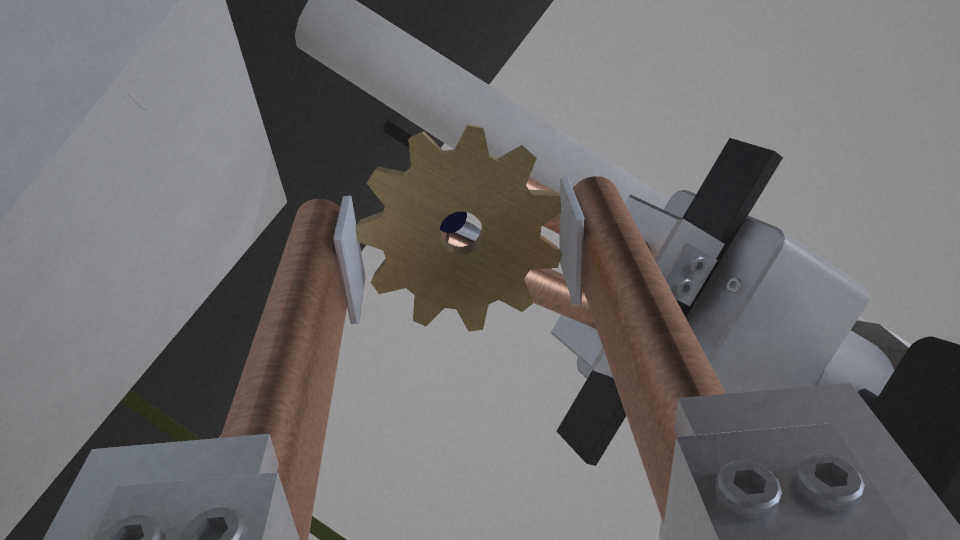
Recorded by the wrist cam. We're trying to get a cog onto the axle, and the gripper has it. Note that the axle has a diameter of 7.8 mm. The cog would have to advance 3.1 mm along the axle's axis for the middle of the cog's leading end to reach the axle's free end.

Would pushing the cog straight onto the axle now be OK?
No. Swing the cog's tail end 2 deg to the right and 3 deg toward the top of the picture, pivoting on its leading end. Move the cog 2 mm to the left and 2 mm toward the top of the picture. Then guide it straight on.
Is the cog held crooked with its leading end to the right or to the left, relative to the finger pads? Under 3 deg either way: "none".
none
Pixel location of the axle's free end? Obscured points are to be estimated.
(449, 215)
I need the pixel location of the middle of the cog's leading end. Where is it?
(460, 226)
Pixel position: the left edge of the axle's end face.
(431, 215)
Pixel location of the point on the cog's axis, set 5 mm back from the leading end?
(460, 230)
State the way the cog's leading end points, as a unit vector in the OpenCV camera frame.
[-0.04, -0.26, 0.96]
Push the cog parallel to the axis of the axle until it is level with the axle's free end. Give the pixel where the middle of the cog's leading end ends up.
(459, 224)
